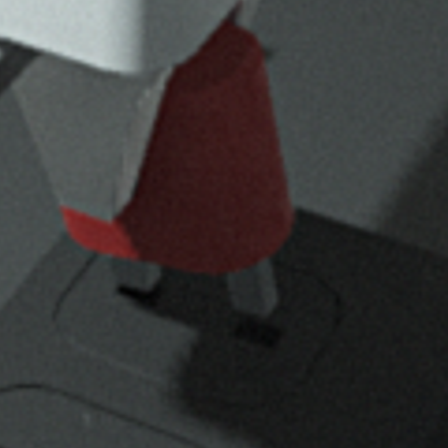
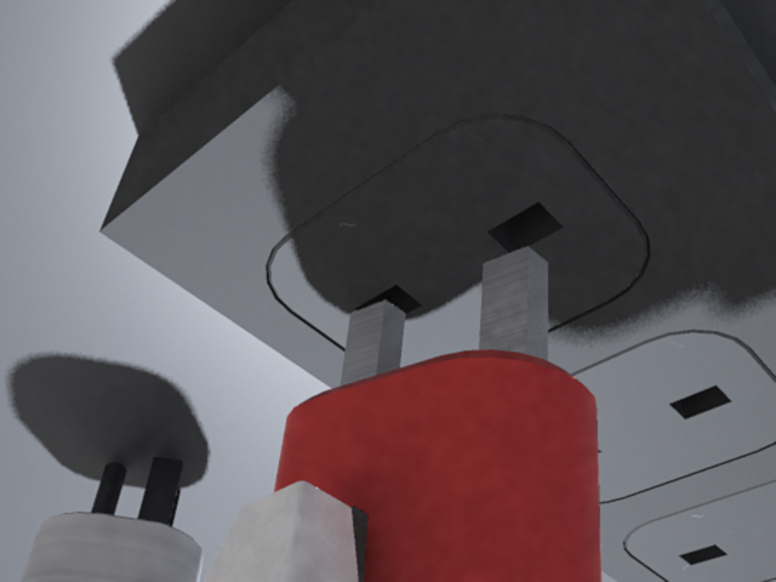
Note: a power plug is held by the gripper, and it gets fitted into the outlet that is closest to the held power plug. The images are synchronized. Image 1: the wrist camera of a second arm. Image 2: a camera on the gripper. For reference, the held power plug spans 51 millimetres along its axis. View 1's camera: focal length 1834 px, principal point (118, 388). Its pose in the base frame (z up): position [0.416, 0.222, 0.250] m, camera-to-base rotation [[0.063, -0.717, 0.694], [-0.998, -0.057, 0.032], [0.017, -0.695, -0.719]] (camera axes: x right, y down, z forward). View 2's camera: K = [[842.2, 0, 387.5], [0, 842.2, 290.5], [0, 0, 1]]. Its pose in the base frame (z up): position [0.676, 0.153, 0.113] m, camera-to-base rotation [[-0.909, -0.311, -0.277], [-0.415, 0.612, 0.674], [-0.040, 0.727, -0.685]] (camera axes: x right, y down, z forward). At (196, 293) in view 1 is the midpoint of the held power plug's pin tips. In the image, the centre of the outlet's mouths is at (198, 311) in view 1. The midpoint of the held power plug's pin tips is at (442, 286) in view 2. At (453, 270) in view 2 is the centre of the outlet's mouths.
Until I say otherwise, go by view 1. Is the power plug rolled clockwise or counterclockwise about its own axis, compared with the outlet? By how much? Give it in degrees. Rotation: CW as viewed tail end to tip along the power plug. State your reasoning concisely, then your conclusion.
Across its tip, its midline runs from (123, 277) to (273, 310)
Matched to the outlet, that would run from (123, 277) to (273, 310)
So it's rolled about 0°
=> 0°

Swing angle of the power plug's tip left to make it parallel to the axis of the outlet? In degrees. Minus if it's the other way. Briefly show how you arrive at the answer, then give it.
Tip at (196, 293)
30 mm back along its center line: (163, 157)
If it were straight, that would be at (205, 152)
The difference has a component of 42.4 px left
At about 6.43 px/mm, that's 42.4 / 6.43 = 6.6 mm
Its tail end leans asin(6.6 / 30) = 13° that way, so its tip points right
=> 13

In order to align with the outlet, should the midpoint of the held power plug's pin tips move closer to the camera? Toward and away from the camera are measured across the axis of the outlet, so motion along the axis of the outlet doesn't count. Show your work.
View 1: tip at (196, 293), outlet at (198, 311)
View 2: tip at (442, 286), outlet at (453, 270)
Let g be the gap along the axis, d the offset away from view 1's camera, and s the offset to the right in view 1
s ≈ -0.6 mm
In view 1 it looks 2.9 mm out along the axis: 0.73 g + 0.69 d = 2.9
In view 2 it looks 2.0 mm out along the axis: 0.71 g - 0.34 d - 0.62 s = 2.0
Solving: g = 2.9 mm, d = 1.2 mm
=> Yes

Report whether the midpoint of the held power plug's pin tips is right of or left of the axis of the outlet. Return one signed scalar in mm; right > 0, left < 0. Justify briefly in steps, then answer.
Tip at (196, 293), outlet at (198, 311)
Gap along the axis ≈ 2.9 mm
Pushed straight in, it lands at (195, 306)
Its miss has a component of 3.4 px left
Scale that way ≈ 5.95 px/mm
Offset = 3.4 / 5.95 = 0.6 mm
=> -0.6

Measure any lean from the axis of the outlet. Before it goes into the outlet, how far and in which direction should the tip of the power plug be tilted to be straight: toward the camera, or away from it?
2° toward the camera

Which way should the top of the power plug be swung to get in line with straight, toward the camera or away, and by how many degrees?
Away from the camera, 2°
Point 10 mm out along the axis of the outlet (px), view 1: (201, 267)
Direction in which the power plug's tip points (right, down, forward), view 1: [0.21, 0.67, 0.72]
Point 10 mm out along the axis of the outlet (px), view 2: (454, 330)
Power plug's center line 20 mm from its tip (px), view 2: (430, 438)
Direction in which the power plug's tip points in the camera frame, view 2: [0.10, -0.85, 0.51]
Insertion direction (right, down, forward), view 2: [0.04, -0.73, 0.69]
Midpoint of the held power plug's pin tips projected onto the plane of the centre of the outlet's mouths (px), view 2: (442, 270)
